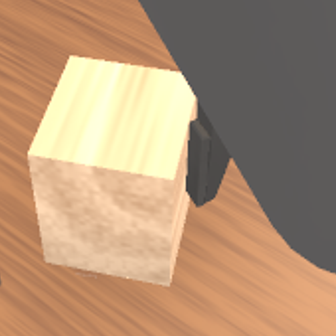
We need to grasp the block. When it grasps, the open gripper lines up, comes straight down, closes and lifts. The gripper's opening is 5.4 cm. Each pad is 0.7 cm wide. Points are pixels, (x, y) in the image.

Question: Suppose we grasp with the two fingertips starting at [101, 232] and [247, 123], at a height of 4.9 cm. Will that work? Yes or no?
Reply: No
